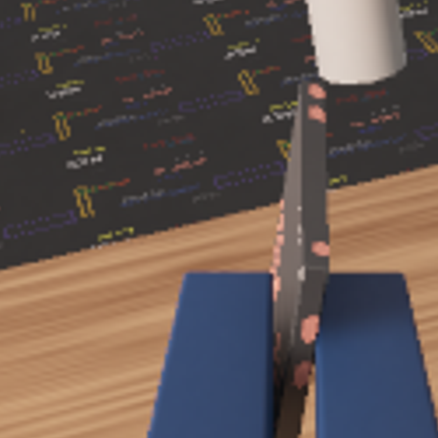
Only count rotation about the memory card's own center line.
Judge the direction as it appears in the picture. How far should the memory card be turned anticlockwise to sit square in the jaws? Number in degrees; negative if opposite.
8.0
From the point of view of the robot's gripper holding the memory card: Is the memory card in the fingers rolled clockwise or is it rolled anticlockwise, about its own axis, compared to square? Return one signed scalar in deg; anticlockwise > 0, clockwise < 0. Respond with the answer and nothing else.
-8.0
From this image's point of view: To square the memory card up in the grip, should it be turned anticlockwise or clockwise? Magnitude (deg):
anticlockwise, 8.0°
